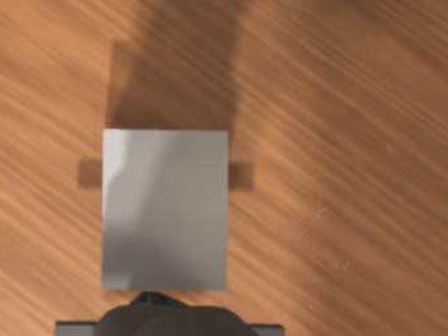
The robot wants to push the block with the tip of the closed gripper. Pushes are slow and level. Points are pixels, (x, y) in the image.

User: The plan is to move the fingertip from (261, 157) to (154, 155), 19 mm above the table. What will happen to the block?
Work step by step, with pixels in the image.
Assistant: In the image, it goes mostly left.
The center of mass is at (156, 206).
The push's line passes above the center of mass.
Pushing left, above the center of mass, turns it counterclockwise.
Answer: It slides, and turns counterclockwise by about 40° (seen from above).
